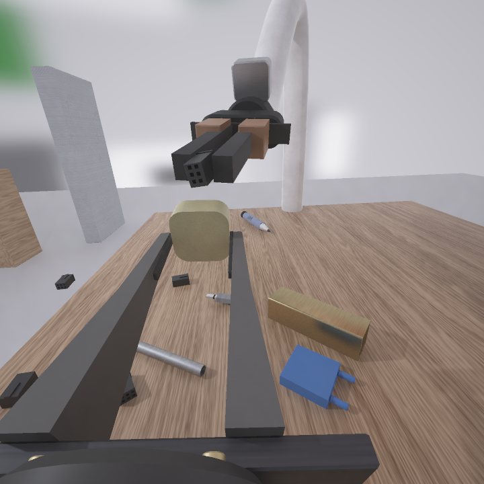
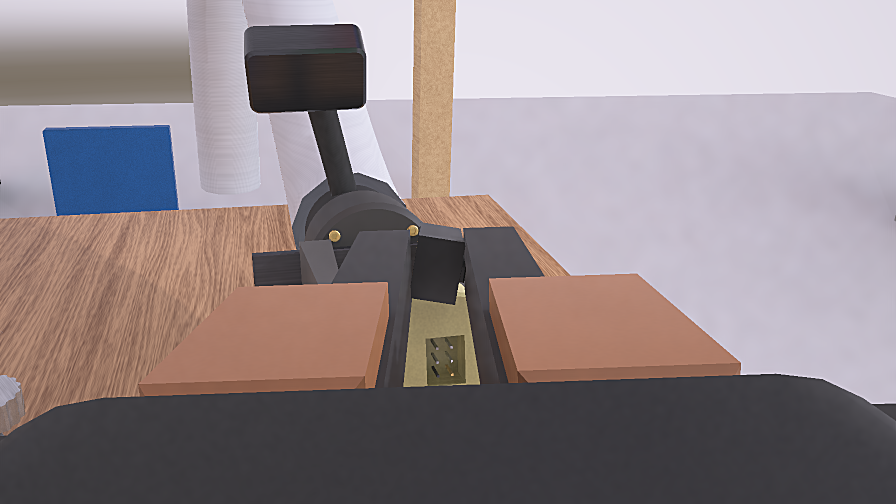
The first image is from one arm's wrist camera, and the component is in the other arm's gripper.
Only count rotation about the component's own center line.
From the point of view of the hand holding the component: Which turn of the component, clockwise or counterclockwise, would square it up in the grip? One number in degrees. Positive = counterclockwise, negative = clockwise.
11

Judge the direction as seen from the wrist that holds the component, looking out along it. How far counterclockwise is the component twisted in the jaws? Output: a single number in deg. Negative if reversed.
-11
